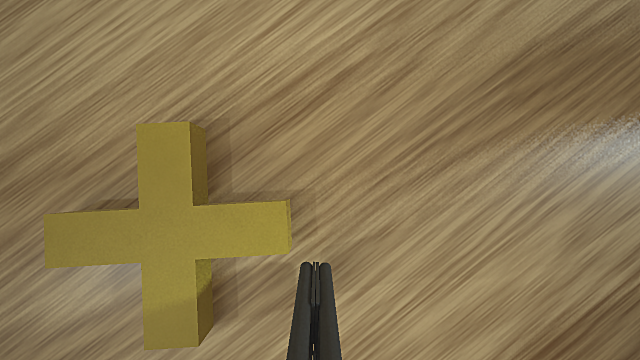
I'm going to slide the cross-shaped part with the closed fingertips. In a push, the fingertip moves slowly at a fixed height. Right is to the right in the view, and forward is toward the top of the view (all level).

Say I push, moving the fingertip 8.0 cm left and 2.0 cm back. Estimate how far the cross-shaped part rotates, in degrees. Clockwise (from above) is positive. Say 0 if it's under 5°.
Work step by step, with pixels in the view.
The push goes from (314, 284) to (148, 328).
In the view, it goes mostly left.
The center of mass is at (177, 230).
The push's line passes below the center of mass.
Pushing left, below the center of mass, turns it clockwise.
Answer: 31

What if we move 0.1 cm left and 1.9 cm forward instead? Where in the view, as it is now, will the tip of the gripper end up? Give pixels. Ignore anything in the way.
(312, 245)
